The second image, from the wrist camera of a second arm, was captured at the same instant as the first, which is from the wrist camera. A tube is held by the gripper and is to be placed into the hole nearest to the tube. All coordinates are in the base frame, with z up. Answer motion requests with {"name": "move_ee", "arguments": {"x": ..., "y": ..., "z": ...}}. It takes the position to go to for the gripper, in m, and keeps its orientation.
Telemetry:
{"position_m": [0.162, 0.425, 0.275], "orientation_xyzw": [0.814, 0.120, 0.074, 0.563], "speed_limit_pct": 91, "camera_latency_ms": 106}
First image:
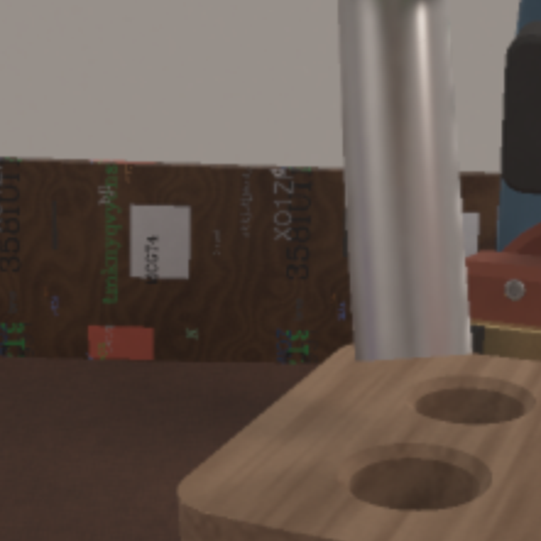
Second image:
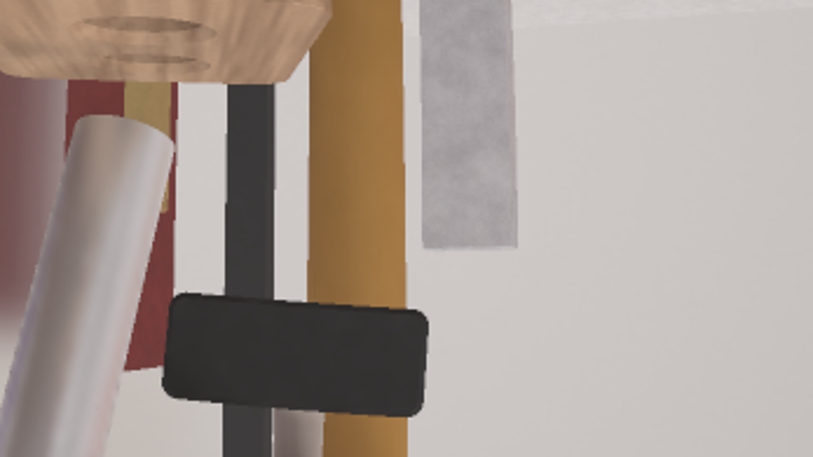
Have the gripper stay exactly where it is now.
{"name": "move_ee", "arguments": {"x": 0.162, "y": 0.425, "z": 0.275}}
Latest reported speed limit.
91%
